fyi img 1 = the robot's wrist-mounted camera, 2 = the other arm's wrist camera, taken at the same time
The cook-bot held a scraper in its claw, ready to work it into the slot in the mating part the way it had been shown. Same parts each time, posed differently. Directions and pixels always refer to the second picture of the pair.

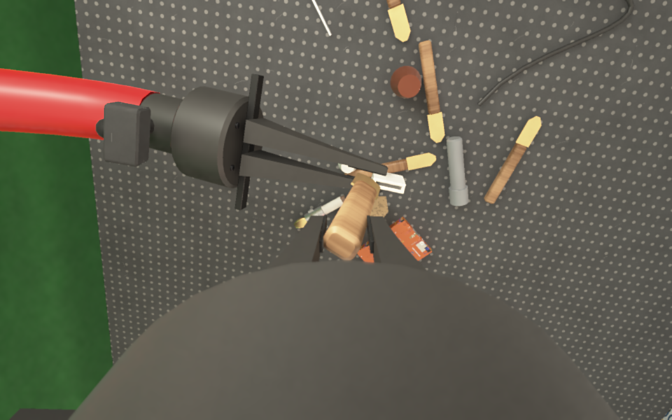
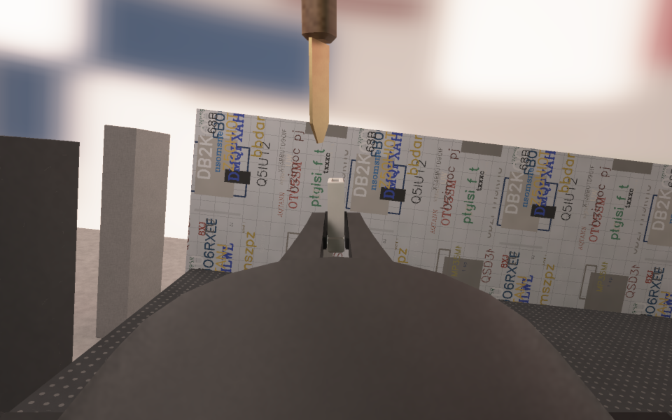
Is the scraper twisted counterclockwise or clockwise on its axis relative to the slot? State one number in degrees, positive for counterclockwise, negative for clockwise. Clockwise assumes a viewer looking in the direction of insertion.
-19

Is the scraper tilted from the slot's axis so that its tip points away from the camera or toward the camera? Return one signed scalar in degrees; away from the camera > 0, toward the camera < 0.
5

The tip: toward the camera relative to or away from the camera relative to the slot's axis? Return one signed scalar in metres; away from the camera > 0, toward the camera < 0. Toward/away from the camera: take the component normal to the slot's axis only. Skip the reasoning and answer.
-0.015

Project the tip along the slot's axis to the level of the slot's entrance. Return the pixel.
(320, 182)

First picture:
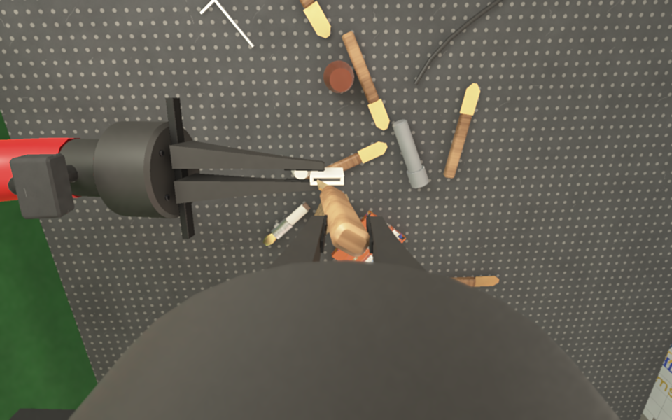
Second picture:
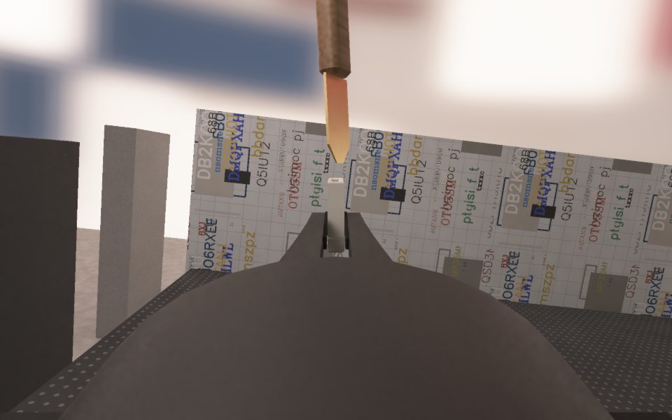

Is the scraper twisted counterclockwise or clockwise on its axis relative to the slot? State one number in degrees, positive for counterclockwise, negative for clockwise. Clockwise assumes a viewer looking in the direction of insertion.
-31

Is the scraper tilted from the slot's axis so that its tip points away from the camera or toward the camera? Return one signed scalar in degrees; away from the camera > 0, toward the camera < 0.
-5

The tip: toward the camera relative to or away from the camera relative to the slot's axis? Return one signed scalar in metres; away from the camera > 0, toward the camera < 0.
0.001

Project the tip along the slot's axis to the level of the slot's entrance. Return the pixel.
(339, 179)

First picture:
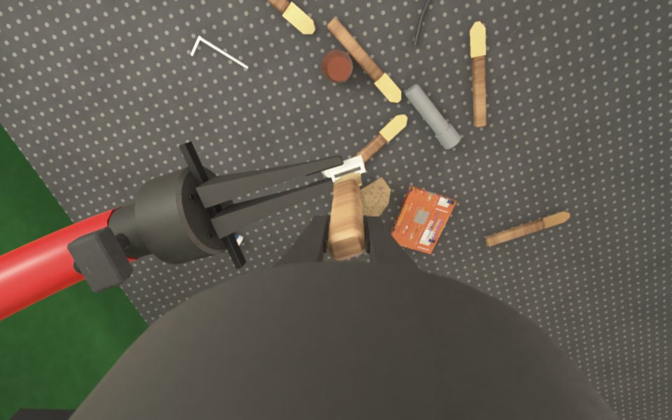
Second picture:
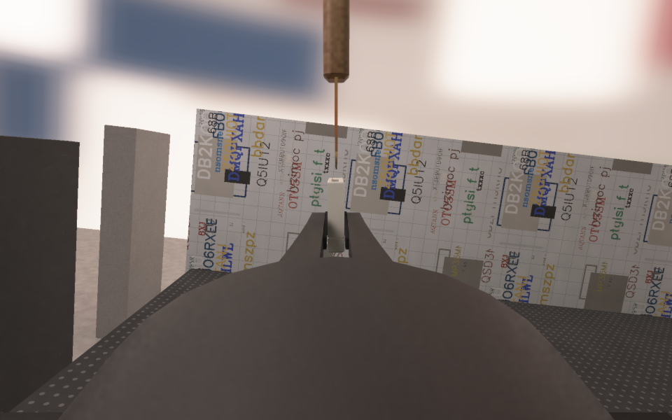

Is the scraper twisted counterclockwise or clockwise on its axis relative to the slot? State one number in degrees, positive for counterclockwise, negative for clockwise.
0

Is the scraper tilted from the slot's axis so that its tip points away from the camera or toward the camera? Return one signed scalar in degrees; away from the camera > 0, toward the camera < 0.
0

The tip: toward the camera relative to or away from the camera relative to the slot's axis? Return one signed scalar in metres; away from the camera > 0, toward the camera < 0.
0.000

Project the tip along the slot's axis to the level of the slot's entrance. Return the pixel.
(336, 179)

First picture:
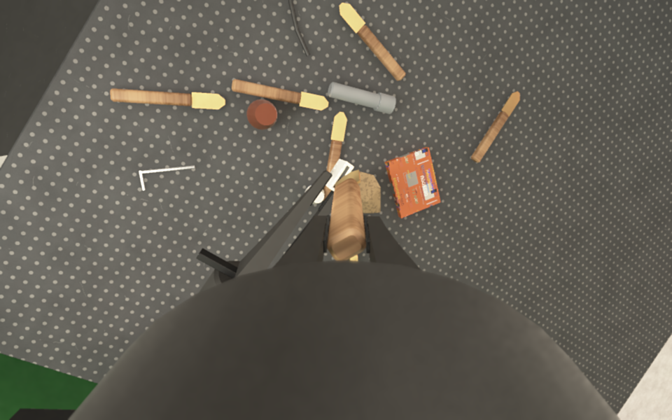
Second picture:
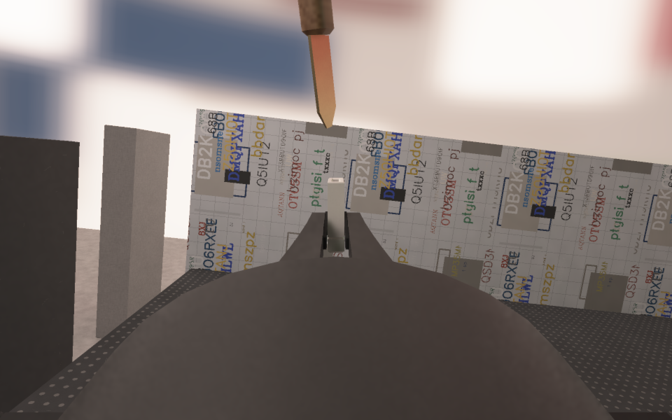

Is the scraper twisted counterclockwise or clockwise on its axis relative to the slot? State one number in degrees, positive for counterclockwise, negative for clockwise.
-23

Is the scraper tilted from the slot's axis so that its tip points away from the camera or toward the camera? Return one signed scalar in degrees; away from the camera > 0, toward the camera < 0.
12

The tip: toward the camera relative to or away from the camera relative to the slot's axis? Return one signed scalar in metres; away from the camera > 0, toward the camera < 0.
0.003

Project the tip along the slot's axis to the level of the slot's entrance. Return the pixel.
(329, 179)

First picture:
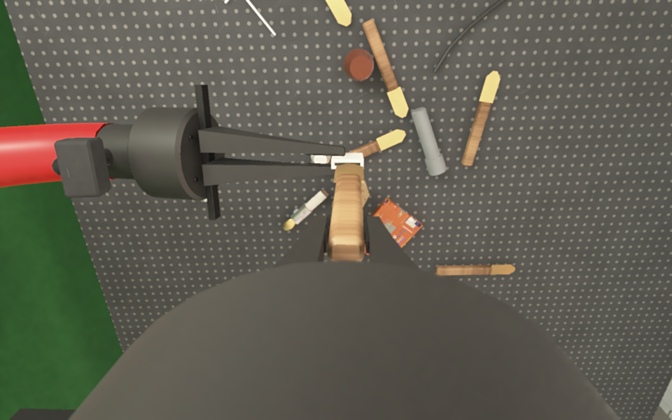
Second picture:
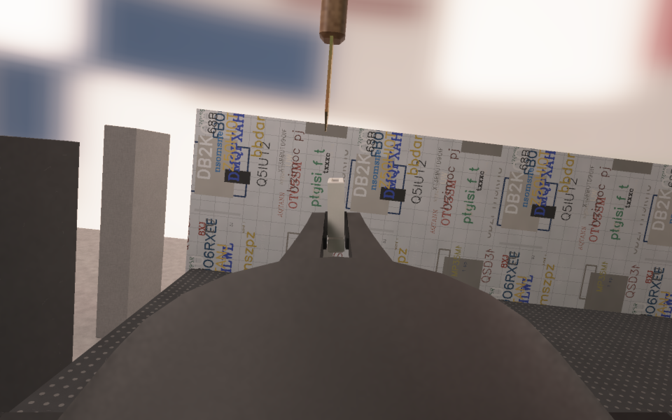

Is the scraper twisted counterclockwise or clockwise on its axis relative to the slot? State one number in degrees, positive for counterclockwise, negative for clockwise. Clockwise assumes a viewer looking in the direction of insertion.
0

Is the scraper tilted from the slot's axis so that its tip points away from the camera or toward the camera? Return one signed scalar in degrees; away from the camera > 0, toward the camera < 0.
1

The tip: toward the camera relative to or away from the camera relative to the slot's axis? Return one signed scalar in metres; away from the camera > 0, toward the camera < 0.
0.002

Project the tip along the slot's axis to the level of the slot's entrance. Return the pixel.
(325, 179)

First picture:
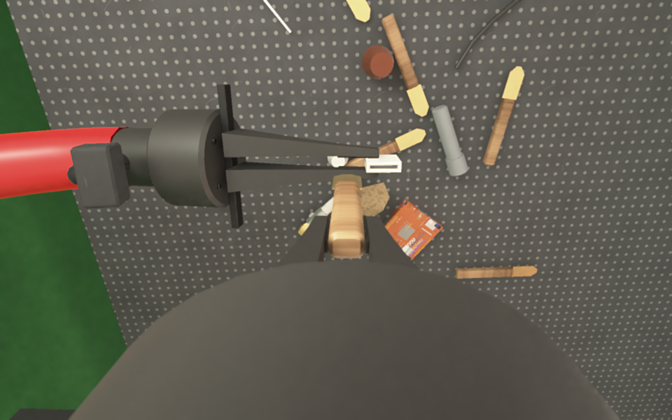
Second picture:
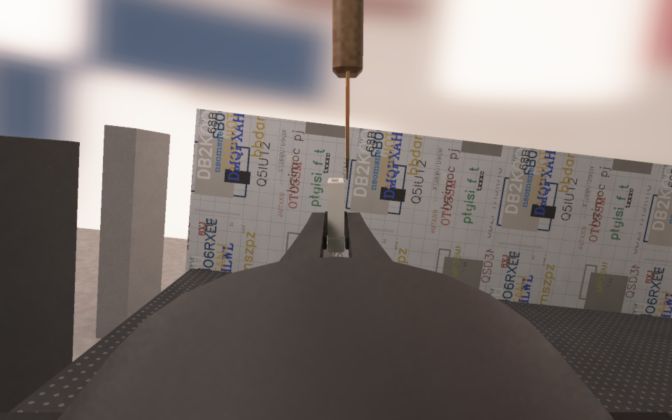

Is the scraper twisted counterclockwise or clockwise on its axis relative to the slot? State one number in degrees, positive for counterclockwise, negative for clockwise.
-1

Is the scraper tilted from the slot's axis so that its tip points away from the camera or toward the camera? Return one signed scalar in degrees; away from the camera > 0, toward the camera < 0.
1

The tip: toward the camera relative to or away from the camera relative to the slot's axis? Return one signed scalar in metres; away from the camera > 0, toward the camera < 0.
-0.025

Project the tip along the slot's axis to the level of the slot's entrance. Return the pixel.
(347, 185)
